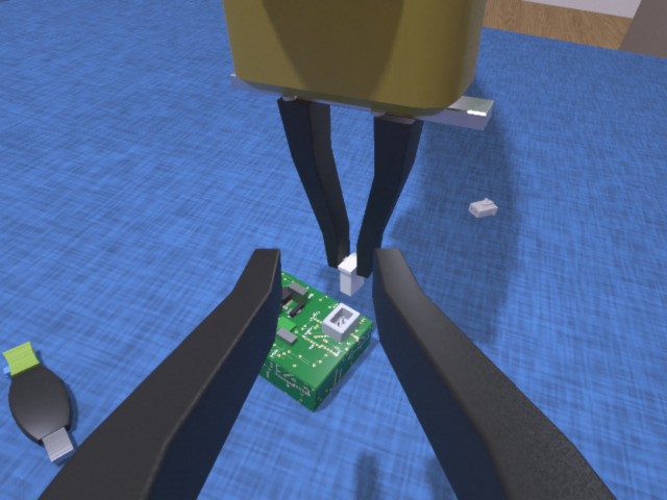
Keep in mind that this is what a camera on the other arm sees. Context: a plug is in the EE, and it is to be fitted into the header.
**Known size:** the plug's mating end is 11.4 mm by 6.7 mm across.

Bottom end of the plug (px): (351, 287)
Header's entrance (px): (341, 317)
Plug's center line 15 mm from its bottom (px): (352, 264)
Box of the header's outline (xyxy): [328, 307, 353, 328]
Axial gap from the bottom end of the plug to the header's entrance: 11.1 mm
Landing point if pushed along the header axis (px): (349, 302)

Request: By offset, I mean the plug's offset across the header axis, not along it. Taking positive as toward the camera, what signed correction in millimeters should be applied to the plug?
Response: +10.5 mm

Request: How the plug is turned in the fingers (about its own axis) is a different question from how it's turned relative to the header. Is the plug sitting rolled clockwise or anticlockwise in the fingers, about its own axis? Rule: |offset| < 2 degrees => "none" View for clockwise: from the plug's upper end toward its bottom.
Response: Clockwise

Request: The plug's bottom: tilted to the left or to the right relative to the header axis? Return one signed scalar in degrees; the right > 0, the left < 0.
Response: 6

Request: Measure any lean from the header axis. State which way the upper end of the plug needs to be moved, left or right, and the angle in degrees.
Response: Right, 6 degrees

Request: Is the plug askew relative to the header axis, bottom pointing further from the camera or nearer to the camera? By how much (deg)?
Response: Nearer, 1 degree
